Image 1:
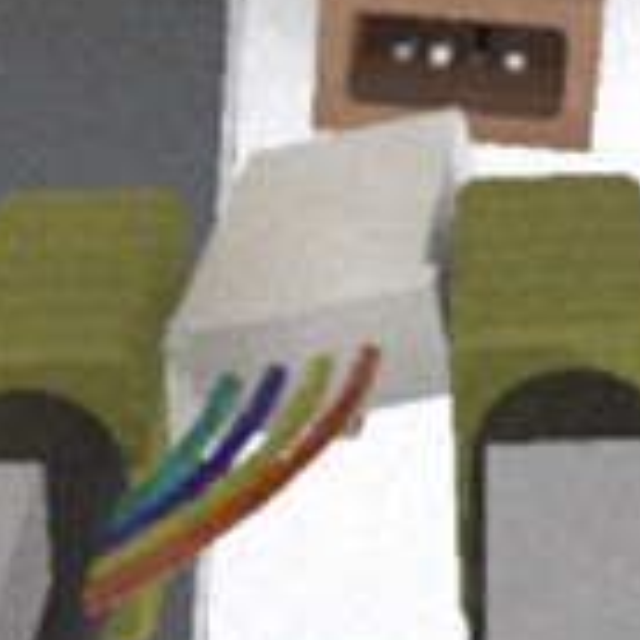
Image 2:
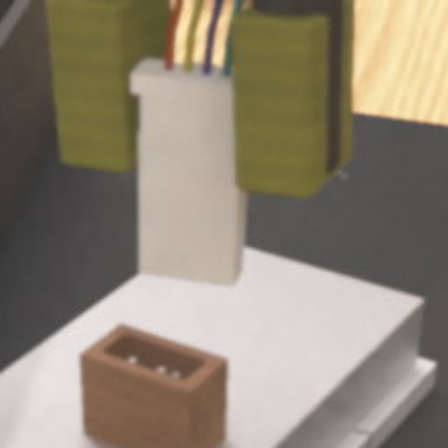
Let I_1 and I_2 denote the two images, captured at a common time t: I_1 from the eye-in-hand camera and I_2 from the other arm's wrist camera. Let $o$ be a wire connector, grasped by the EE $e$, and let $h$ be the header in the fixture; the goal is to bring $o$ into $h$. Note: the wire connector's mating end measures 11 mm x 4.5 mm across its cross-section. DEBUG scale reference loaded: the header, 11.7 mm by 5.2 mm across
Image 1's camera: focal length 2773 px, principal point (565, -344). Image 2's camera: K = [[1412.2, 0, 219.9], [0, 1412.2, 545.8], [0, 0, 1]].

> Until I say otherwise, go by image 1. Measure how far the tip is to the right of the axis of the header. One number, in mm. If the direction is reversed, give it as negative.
-2.9

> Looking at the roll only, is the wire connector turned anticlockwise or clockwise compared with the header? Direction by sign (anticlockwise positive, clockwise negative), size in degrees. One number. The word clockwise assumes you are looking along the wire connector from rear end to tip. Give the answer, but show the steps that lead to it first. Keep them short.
Across its tip, its midline runs from (256, 193) to (472, 147)
Matched to the header, that would run from (253, 160) to (475, 180)
So it's rolled about 18° anticlockwise
Answer: 18

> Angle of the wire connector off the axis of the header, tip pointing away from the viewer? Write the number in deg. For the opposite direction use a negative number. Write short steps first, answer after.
If it were straight, the wire connector would be seen about 20° from end-on
It's seen about 22° from end-on
Its rear end leans 22 - 20 = 2° away from the viewer, so its tip points toward the viewer
Answer: -2

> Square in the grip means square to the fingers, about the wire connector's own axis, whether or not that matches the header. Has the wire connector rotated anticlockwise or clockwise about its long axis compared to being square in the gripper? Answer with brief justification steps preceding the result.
Across its tip, its midline runs from (256, 193) to (472, 147)
Square in the fingers, that would run from (253, 171) to (475, 169)
So it's rolled about 12° anticlockwise
Answer: Anticlockwise

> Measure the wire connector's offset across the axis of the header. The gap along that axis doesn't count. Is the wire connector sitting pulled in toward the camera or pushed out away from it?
Pushed out away from the camera, 3.1 mm.
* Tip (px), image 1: (364, 170)
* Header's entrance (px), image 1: (456, 65)
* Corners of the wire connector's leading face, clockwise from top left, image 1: (245, 150), (461, 105), (483, 190), (268, 234)
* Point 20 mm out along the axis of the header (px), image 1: (419, 196)
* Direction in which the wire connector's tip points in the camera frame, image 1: [0.05, -0.19, 0.98]
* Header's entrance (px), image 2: (153, 356)
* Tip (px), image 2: (191, 272)
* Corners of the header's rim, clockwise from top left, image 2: (99, 351), (124, 333), (208, 360), (184, 380)
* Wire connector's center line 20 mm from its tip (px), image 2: (196, 94)
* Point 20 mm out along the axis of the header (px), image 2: (152, 194)
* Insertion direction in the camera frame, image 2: [-0.02, 0.78, 0.62]
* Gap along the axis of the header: 10.7 mm
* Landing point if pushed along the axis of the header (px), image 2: (190, 356)
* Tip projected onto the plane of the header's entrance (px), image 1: (387, 102)
